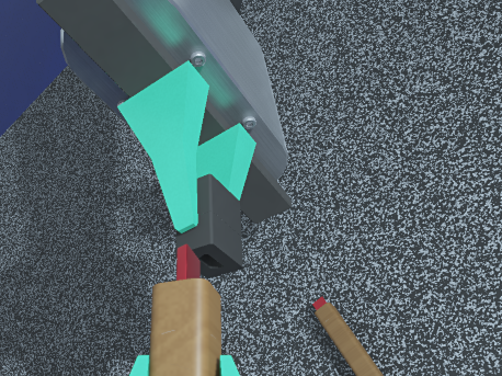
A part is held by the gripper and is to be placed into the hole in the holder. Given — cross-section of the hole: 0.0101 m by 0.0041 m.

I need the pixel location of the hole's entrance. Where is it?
(210, 262)
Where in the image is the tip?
(187, 253)
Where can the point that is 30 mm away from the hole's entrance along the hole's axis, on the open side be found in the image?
(212, 356)
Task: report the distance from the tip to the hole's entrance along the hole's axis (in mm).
20.1
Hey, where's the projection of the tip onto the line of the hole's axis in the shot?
(211, 323)
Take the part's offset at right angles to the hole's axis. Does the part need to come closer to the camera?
No.
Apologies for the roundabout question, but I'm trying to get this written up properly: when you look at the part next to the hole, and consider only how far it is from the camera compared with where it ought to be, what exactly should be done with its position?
Move it farther from the camera
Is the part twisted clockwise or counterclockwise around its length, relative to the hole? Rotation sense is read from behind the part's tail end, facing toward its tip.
Clockwise
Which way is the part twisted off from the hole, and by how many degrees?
Clockwise, 13°
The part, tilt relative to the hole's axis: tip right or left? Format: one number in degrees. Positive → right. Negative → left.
1
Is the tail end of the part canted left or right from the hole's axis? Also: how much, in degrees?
1° left
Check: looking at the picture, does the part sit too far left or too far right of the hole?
Too far left
